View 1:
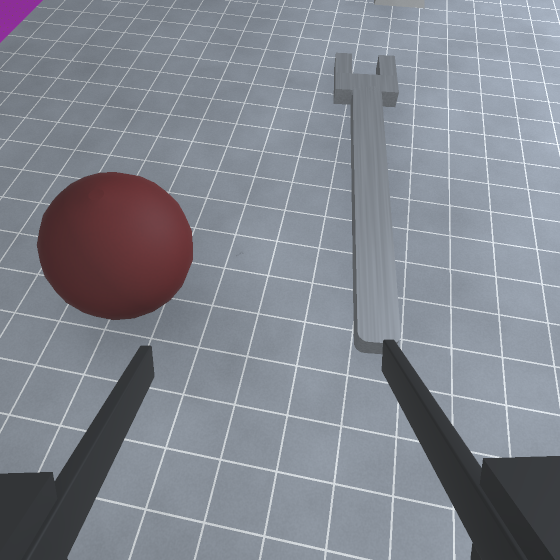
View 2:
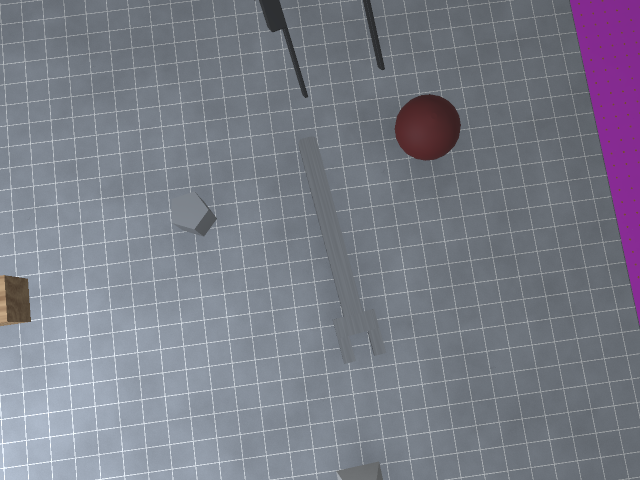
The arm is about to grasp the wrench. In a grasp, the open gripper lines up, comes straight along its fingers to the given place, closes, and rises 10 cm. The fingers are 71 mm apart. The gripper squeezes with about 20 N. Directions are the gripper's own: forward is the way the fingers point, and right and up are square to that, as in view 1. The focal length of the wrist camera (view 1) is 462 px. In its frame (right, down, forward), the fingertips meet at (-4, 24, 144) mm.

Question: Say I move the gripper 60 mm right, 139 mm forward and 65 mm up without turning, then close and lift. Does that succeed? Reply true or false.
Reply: true

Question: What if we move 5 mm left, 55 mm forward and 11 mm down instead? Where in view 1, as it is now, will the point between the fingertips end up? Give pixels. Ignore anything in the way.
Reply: (255, 325)

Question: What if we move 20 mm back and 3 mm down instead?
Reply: (269, 397)

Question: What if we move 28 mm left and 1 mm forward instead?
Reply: (177, 358)

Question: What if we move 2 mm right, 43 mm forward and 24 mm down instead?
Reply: (274, 365)

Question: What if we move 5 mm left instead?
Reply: (251, 357)
